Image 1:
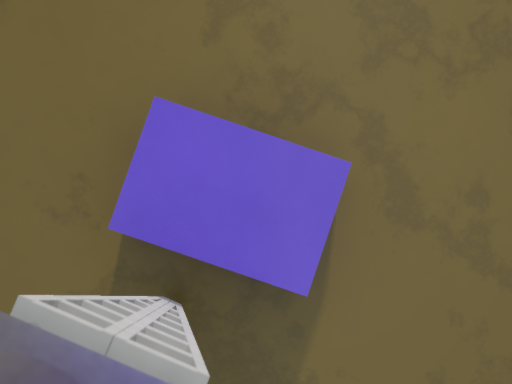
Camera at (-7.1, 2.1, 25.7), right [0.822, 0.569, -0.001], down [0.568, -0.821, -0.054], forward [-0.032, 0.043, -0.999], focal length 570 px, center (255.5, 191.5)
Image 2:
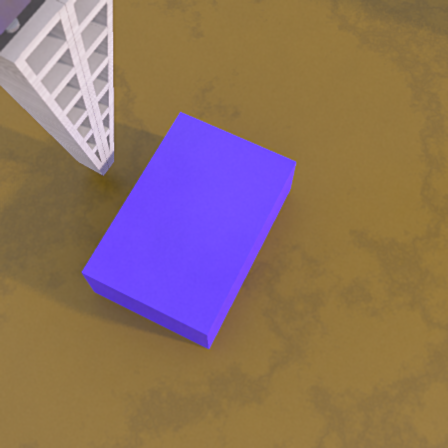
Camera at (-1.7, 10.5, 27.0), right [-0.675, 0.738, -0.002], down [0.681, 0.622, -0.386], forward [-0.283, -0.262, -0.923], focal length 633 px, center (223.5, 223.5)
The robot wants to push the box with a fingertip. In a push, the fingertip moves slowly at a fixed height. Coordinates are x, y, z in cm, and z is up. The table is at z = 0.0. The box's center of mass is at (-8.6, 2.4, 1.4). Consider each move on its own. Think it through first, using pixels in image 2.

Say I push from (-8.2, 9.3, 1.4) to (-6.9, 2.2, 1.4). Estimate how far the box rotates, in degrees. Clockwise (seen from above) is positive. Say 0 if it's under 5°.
Center of mass: (194, 227)
Path: (310, 340) to (164, 250)
Looking along the push, its line passes 1.6 cm left of the center of mass.
Pushing on the left turns it clockwise.
Answer: 33

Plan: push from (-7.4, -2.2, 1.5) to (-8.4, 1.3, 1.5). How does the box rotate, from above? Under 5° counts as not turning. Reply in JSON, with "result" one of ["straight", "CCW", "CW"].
Center of mass: (194, 227)
Path: (101, 181) to (173, 214)
Looking along the push, its line passes 0.1 cm left of the center of mass.
That leaves almost no lever to turn it.
Answer: {"result": "straight"}
